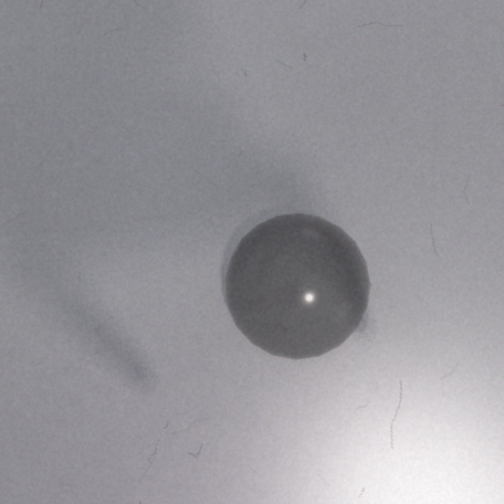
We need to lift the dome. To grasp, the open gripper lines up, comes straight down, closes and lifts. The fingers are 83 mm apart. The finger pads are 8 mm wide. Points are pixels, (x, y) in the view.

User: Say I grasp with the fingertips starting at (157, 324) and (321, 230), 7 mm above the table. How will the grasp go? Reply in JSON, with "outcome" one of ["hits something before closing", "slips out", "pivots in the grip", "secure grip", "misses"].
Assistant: {"outcome": "hits something before closing"}
